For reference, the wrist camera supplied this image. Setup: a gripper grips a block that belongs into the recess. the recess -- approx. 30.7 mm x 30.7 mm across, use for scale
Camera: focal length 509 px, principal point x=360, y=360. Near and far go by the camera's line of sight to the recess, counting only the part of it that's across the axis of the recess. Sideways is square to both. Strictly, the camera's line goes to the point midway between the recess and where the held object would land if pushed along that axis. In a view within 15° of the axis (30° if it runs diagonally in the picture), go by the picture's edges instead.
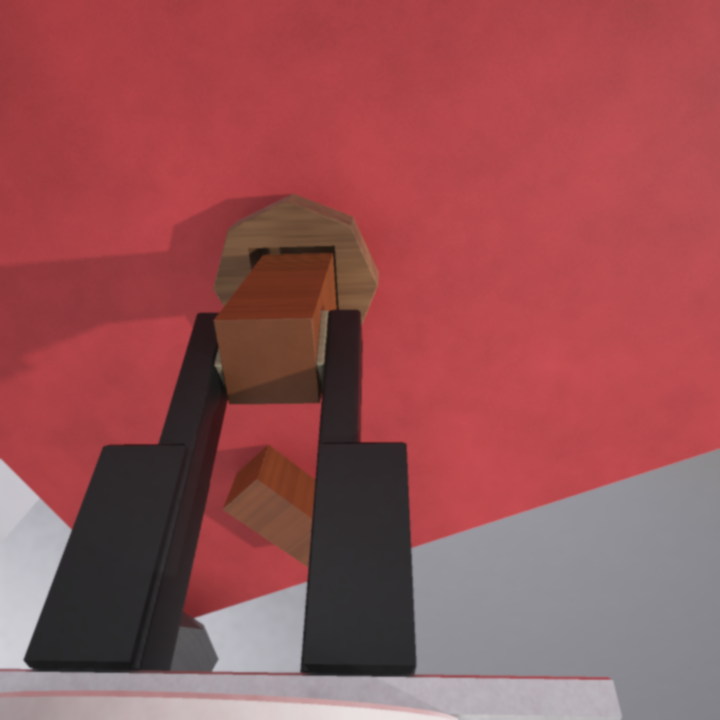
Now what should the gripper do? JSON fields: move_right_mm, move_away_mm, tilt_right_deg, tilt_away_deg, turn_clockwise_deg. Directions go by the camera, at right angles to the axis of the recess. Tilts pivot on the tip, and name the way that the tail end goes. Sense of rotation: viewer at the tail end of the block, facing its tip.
{"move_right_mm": -1.6, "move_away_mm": 2.2, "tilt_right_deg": 0, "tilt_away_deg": 0, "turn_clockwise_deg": 0}
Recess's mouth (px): x=295, y=288
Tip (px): x=301, y=287
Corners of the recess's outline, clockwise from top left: x=248, y=248, x=334, y=245, x=339, y=326, x=259, y=328
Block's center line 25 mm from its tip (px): x=290, y=313
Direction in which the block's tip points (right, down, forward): [0.04, -0.46, 0.89]
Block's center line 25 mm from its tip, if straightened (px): x=290, y=313
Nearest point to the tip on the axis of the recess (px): x=294, y=290
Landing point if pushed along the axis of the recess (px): x=301, y=285
